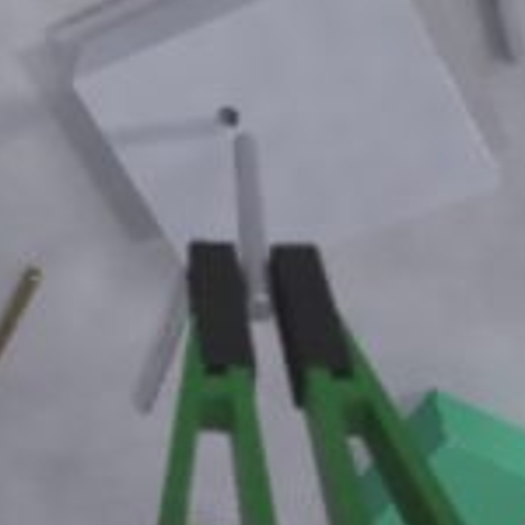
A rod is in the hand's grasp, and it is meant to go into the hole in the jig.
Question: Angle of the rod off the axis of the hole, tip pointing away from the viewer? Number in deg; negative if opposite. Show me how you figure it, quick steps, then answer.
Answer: If it were straight, the rod would be seen about 33° from end-on
It's seen about 25° from end-on
Its tail end leans 33 - 25 = 8° toward the viewer, so its tip points away from the viewer
=> 8
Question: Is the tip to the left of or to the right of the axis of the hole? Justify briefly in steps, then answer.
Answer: Tip at (244, 141), hole at (227, 118)
Gap along the axis ≈ 7.9 mm
Pushed straight in, it lands at (243, 118)
Its miss has a component of 16.6 px to the right
Scale that way ≈ 5.1 px/mm
Offset = 16.6 / 5.1 = 3.3 mm
=> right
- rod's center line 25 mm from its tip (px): (249, 208)
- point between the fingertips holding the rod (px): (251, 262)
